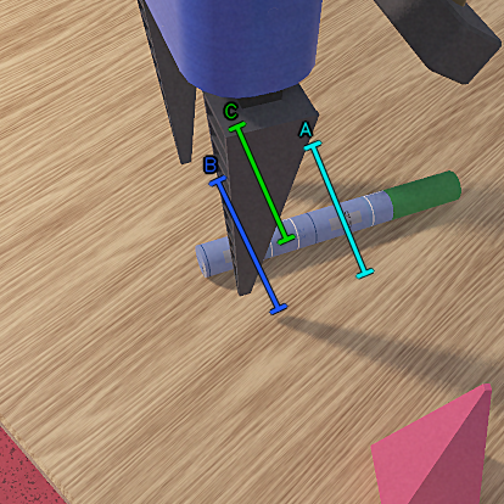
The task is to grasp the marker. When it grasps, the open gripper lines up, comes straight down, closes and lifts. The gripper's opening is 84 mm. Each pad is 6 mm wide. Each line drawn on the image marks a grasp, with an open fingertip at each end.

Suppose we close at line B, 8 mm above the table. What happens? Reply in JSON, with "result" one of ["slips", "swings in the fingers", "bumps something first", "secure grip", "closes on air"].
{"result": "secure grip"}
